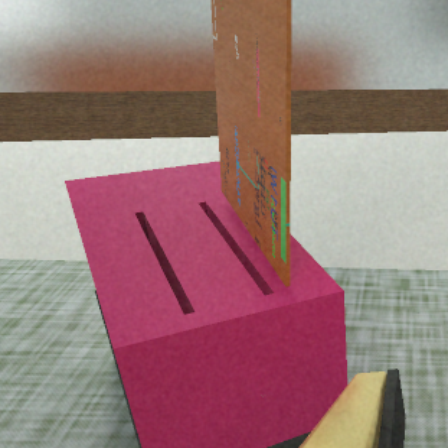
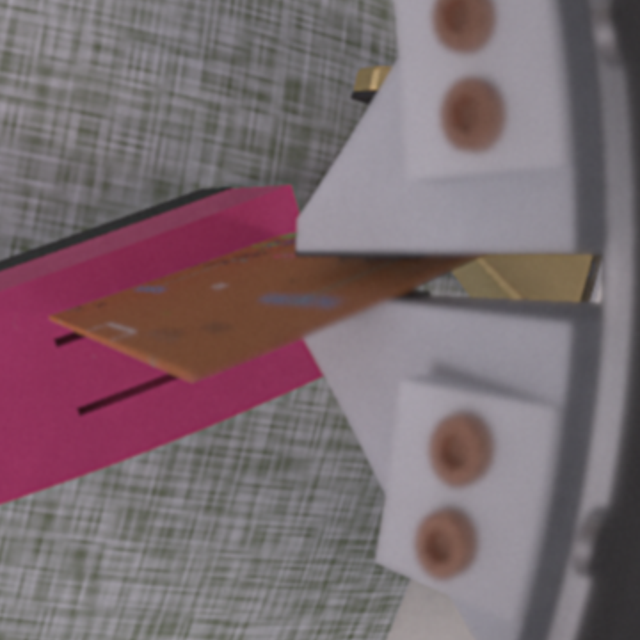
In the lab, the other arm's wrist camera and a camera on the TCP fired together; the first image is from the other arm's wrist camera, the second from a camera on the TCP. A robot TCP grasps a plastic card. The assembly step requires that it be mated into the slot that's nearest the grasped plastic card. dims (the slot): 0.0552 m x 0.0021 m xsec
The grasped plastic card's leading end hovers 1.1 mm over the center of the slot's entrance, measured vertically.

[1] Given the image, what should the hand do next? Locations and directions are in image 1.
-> Swing the plastic card's back end 5° to the left, pivoting on its tip. Move the plastic card 4.9 mm to the left and 1.4 mm toward the viewer. Then push it straight in.
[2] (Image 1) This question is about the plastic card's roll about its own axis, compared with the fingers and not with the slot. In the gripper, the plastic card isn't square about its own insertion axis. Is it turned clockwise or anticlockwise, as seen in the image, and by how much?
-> anticlockwise, 19°
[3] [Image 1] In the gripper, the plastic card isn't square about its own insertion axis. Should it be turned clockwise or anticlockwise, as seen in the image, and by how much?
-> clockwise, 19°
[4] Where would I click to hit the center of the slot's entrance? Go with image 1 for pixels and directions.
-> x=231, y=242
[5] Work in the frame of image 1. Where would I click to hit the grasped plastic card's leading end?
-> x=251, y=233
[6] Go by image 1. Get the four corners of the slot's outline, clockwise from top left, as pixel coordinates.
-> x=198, y=203, x=206, y=202, x=273, y=292, x=264, y=294
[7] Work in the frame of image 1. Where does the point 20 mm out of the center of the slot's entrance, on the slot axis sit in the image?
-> x=219, y=160
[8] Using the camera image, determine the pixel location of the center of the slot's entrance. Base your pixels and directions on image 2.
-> x=176, y=298
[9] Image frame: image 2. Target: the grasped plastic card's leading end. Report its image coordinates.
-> x=170, y=276
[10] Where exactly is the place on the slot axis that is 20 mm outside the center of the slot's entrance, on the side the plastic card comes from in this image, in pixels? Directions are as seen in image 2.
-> x=209, y=310
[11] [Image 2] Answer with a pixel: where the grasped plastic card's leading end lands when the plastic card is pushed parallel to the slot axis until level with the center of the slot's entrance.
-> x=169, y=275
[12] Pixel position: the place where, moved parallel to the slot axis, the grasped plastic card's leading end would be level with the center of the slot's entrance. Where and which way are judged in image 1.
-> x=251, y=237
